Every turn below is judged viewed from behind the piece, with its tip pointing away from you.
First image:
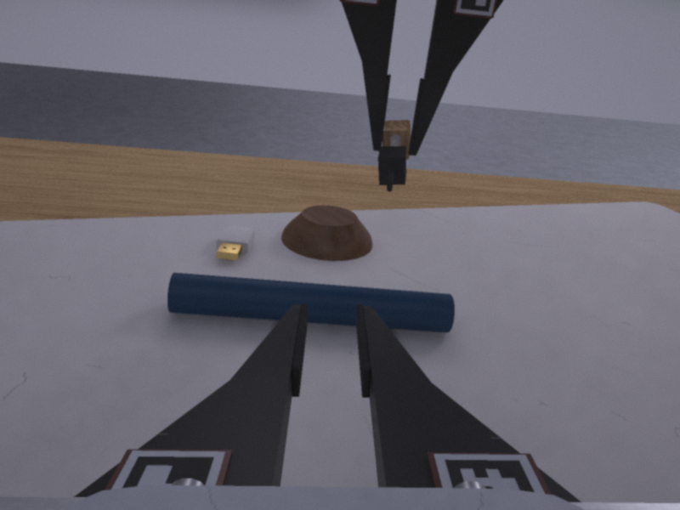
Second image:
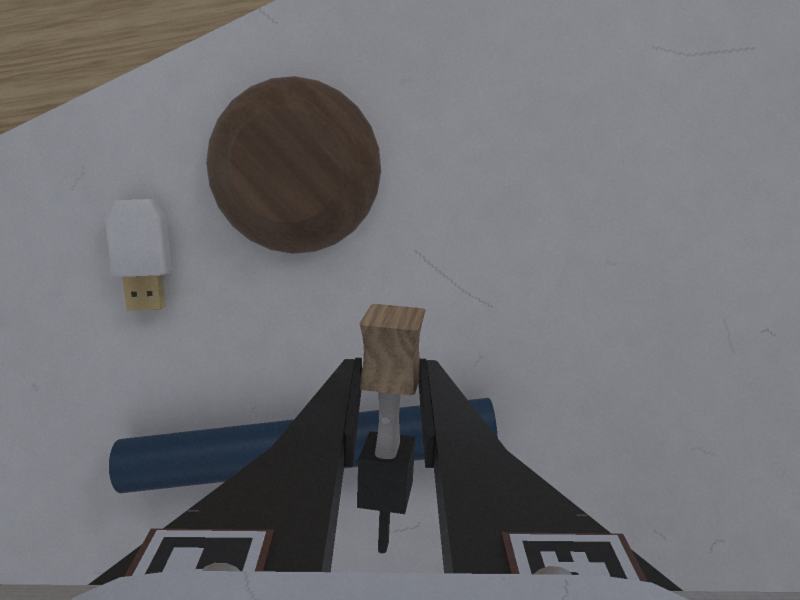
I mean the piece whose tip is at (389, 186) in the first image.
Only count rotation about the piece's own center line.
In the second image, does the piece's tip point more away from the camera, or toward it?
Away

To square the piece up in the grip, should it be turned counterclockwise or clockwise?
Counterclockwise

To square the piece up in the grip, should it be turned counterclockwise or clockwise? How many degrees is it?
Counterclockwise, 9.3°
